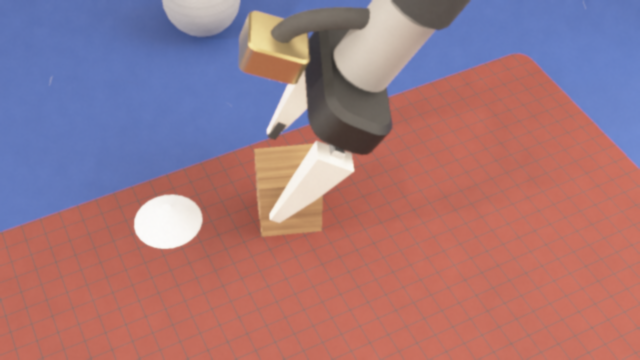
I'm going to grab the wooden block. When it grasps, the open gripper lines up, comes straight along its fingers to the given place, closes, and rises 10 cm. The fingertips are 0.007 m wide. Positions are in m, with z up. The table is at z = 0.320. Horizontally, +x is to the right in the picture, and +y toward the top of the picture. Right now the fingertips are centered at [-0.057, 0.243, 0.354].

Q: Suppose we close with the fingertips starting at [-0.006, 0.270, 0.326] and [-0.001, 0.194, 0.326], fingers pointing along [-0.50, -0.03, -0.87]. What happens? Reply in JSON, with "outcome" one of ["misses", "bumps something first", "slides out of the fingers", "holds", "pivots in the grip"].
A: {"outcome": "misses"}
